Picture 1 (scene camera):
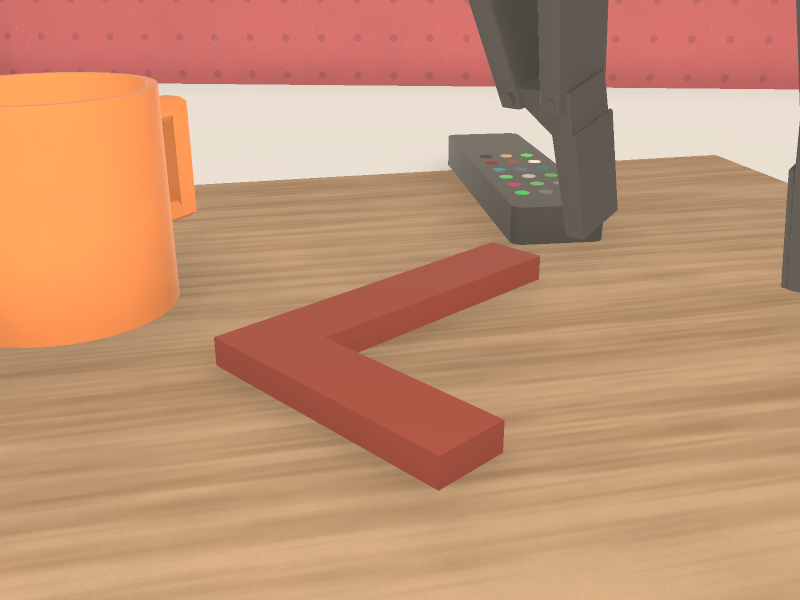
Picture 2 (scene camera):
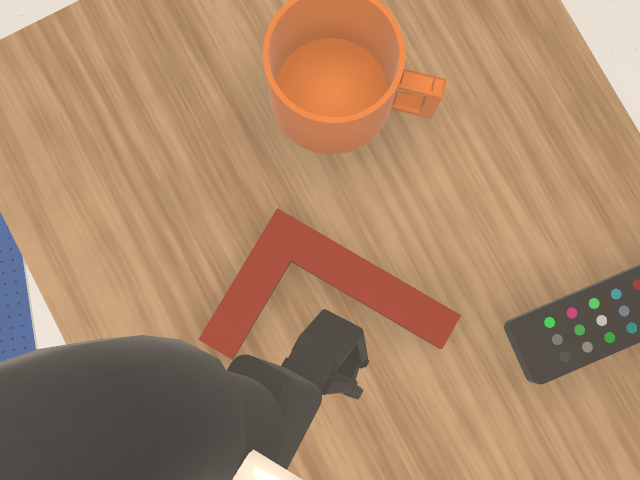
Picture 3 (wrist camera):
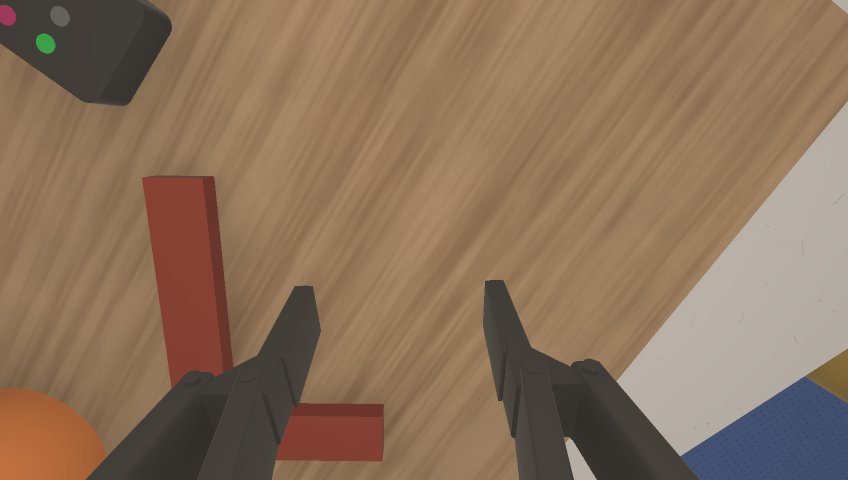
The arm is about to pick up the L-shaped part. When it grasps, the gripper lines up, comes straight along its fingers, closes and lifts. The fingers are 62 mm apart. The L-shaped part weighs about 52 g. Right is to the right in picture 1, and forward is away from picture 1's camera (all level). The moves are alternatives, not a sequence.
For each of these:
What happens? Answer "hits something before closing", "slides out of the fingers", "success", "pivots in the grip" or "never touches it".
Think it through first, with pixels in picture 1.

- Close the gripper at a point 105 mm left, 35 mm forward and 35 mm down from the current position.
Open fingertips: (294, 288) and (416, 334)
Their height above the table: 10 mm
Way in: clear.
The fingers overlap it by 3 mm from their tips.
Width at the pads: 25 mm
Once gripped, the pads press on it about 5° from head-on.
Weight: about 52 g
Center of mass: (389, 334)
The pads can hold that.
Answer: success

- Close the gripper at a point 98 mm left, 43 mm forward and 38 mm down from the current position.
Open fingertips: (314, 287) and (437, 331)
Their height above the table: 7 mm
Way in: clear.
The fingers overlap it by 6 mm from their tips.
Width at the pads: 26 mm
Once gripped, the pads press on it head-on.
Weight: about 52 g
Center of mass: (389, 334)
The pads can hold that.
Answer: success

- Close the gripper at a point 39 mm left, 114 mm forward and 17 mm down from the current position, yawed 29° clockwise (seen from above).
Open fingertips: (484, 182) and (546, 219)
Their height above the table: 28 mm
Way in: clear.
Between the pads: nothing. They close 16 mm short of it.
Answer: never touches it
